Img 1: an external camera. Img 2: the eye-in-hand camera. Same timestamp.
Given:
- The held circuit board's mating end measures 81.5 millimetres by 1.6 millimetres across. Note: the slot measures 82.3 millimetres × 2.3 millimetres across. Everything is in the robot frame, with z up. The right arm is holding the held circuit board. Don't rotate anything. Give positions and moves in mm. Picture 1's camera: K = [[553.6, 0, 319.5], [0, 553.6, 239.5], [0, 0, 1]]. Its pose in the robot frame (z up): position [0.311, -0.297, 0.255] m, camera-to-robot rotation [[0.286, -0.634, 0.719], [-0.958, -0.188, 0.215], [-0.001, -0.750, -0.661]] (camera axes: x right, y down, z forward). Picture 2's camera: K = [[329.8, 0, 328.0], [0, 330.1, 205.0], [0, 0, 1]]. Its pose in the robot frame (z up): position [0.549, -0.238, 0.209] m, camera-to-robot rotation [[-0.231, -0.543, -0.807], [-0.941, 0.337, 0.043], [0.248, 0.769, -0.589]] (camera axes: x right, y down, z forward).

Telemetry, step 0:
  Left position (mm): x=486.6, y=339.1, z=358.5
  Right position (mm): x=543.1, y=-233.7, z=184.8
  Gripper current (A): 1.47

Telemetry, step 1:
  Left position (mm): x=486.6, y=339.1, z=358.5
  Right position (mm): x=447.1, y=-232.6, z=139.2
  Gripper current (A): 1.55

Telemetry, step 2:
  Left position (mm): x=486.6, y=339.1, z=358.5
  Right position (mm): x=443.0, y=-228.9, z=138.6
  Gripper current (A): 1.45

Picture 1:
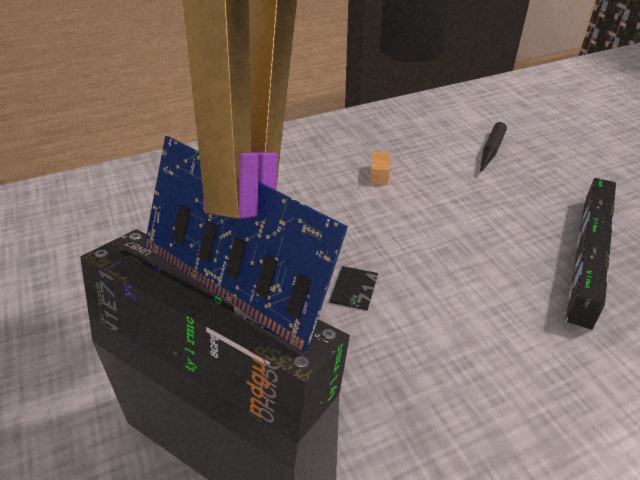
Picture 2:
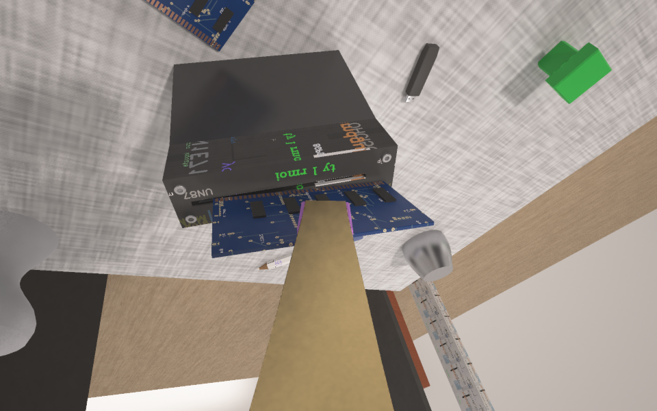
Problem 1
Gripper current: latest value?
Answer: 1.45 A

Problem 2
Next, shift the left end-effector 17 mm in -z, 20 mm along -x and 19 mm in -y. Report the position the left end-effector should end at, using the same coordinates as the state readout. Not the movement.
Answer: x=466.6, y=320.1, z=341.5

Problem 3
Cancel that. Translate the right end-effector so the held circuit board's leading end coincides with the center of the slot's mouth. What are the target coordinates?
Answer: x=445.4, y=-219.5, z=135.3
